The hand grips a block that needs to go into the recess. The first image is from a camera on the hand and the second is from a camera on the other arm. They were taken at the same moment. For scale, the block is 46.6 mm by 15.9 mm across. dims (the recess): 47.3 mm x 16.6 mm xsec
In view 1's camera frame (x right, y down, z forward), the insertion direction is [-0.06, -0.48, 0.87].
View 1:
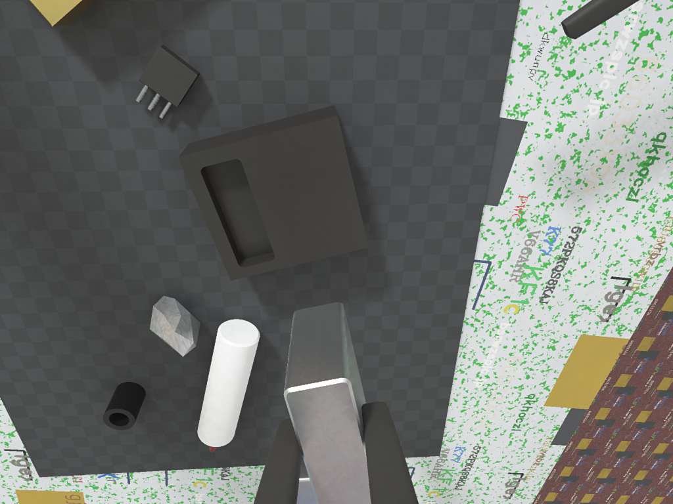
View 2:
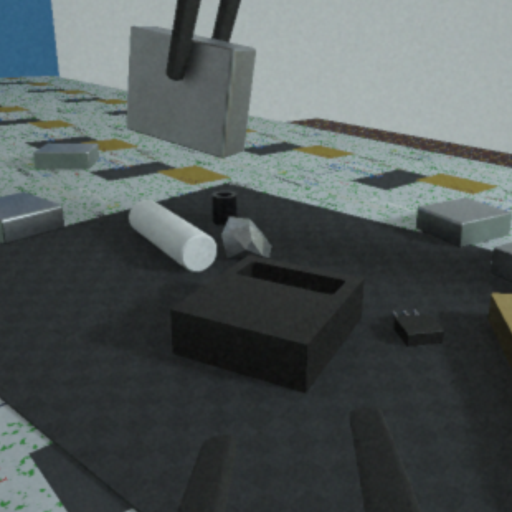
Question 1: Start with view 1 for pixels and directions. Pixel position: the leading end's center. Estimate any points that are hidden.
(332, 367)
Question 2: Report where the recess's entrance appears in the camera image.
(239, 216)
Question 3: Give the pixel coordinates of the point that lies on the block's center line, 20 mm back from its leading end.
(334, 408)
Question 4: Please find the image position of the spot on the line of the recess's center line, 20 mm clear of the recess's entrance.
(233, 238)
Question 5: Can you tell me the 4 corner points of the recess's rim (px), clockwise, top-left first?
(198, 168), (239, 157), (276, 259), (239, 268)
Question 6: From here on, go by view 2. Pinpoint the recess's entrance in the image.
(290, 277)
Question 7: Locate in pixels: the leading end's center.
(184, 140)
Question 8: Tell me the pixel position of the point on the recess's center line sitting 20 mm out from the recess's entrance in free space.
(291, 234)
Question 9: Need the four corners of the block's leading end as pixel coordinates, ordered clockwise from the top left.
(126, 128), (151, 124), (243, 151), (222, 158)
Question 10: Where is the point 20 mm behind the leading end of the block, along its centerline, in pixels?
(188, 88)
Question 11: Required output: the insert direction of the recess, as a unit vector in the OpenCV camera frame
[-0.02, 0.95, 0.32]
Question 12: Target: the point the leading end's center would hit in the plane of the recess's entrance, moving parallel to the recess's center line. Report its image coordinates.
(190, 285)
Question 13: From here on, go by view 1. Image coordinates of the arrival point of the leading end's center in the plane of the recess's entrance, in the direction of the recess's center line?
(324, 268)
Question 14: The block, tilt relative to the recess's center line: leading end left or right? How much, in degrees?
2.9 degrees right
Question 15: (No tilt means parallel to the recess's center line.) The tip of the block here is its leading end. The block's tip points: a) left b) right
b
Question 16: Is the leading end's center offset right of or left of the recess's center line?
right
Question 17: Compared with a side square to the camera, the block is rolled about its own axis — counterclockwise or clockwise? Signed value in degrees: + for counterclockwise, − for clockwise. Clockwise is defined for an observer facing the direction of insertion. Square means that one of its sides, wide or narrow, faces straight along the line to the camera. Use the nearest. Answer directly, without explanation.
10.2
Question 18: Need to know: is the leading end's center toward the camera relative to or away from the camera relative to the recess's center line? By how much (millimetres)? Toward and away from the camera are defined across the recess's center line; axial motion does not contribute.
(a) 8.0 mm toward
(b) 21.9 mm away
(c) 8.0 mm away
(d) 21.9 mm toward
b
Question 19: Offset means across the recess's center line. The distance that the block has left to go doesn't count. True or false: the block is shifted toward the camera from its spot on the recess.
False
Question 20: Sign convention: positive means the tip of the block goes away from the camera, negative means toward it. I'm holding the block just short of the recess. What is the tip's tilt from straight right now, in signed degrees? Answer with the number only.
7.6
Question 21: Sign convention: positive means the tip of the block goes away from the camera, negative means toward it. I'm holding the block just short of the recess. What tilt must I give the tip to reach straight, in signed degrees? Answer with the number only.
-7.6
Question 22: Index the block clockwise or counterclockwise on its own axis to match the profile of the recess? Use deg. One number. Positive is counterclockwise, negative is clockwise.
2.2
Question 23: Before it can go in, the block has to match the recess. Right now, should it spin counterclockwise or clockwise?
counterclockwise
